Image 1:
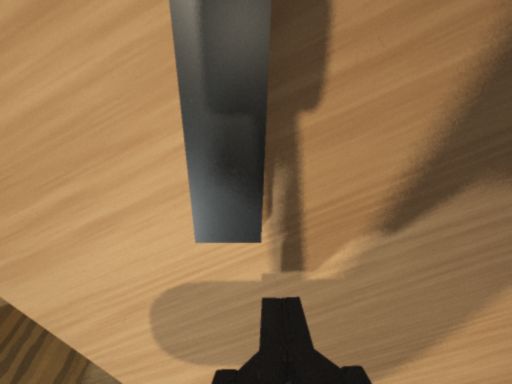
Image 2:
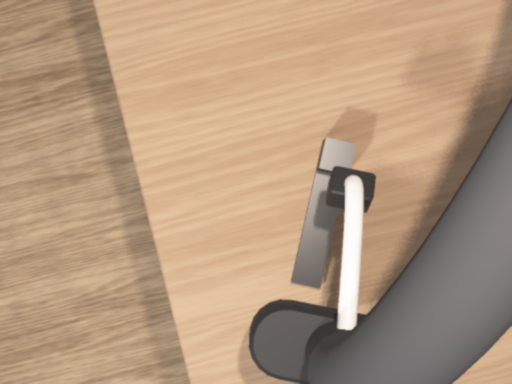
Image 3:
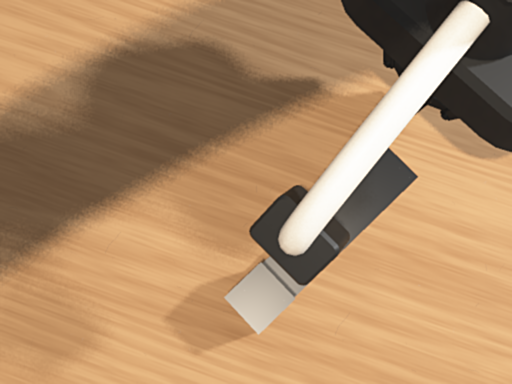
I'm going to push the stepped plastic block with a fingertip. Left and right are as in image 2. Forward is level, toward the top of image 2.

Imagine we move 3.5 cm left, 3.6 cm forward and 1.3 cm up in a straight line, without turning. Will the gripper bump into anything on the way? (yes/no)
no
